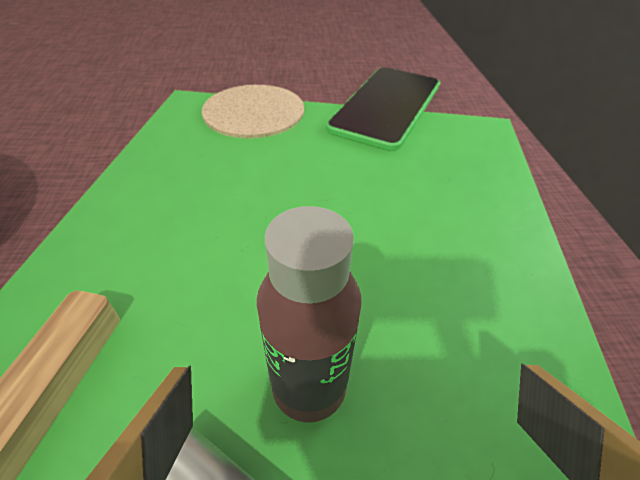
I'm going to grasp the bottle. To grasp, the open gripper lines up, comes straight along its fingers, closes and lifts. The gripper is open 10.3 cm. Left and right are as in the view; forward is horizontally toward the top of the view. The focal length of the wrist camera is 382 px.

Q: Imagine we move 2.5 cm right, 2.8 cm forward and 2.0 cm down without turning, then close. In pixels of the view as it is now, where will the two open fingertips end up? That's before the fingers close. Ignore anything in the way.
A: (281, 344) and (534, 343)

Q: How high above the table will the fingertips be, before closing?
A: 5.9 cm

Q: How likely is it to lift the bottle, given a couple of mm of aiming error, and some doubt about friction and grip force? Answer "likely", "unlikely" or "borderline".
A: unlikely

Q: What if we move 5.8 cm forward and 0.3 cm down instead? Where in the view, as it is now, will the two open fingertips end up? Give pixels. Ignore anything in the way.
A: (225, 259) and (467, 259)

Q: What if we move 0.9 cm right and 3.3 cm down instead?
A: (234, 429) and (507, 426)

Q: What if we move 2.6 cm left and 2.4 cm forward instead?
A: (135, 326) and (424, 325)
